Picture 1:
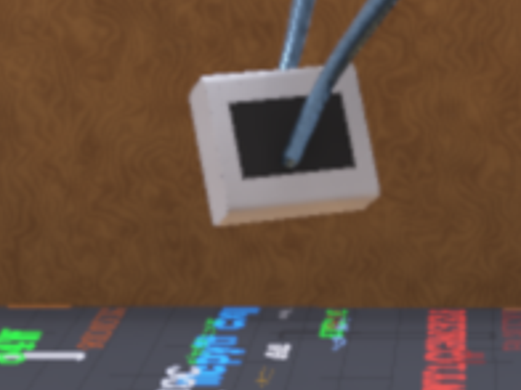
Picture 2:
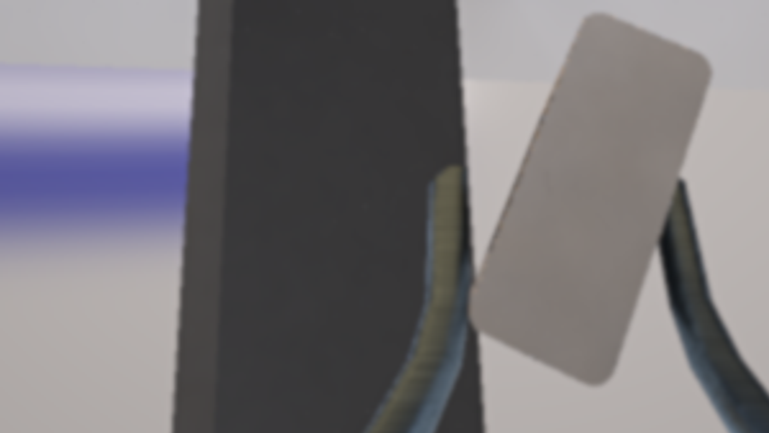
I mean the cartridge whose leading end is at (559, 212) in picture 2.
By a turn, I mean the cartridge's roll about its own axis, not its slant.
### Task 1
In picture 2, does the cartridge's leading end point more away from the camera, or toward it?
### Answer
Away

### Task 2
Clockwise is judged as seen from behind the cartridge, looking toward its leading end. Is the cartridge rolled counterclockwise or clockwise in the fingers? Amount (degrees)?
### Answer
Clockwise, 24 degrees
